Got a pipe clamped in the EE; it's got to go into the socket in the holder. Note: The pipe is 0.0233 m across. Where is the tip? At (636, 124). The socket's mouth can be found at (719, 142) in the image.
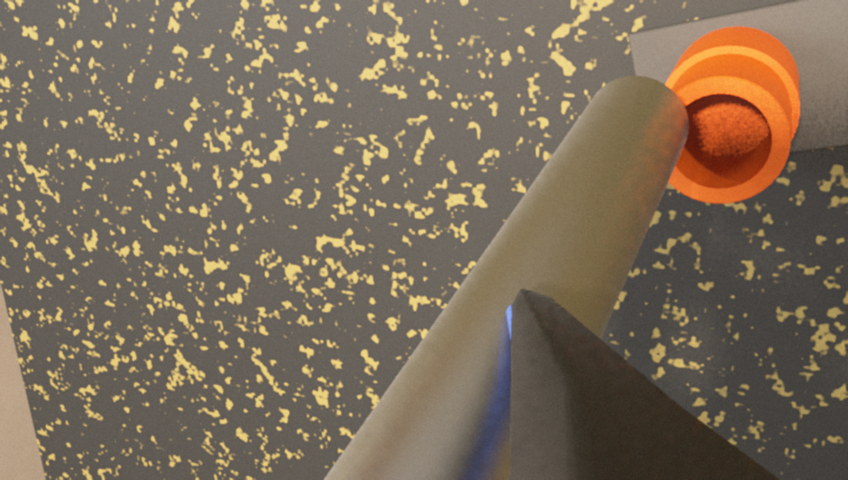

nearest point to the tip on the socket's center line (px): (714, 158)
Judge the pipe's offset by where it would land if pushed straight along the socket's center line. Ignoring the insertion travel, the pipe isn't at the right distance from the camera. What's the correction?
Move it farther from the camera.
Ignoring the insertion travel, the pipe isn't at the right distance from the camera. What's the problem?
It's too close to the camera.
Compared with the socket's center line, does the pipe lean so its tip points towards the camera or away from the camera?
towards
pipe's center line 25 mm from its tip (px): (610, 170)
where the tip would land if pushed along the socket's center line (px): (645, 109)
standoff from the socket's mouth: 14 mm
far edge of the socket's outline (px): (699, 185)
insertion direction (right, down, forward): [0.36, -0.37, 0.85]
